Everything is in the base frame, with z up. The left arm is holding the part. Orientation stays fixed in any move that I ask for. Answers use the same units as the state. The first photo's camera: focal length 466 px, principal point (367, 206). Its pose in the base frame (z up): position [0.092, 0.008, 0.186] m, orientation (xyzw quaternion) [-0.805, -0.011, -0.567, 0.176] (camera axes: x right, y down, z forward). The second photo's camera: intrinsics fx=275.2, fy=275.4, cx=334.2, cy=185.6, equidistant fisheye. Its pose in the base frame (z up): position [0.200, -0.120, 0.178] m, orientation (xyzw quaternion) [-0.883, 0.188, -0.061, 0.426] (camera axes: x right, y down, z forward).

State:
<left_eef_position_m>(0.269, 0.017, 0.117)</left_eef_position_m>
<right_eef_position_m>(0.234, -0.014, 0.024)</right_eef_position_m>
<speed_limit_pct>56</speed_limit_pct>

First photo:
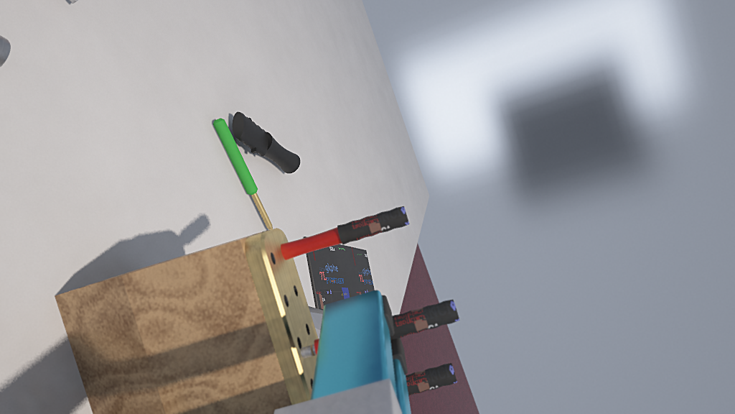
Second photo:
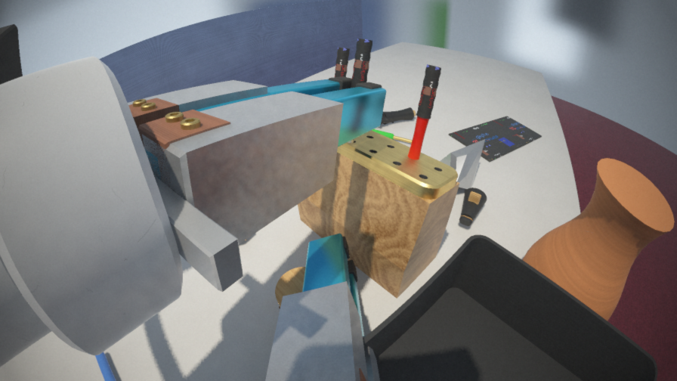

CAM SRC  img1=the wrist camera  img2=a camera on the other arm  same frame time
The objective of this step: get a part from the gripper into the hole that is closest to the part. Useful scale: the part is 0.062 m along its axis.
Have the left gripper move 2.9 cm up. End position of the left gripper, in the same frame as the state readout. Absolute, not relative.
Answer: (0.269, 0.017, 0.146)

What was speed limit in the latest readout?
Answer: 56%
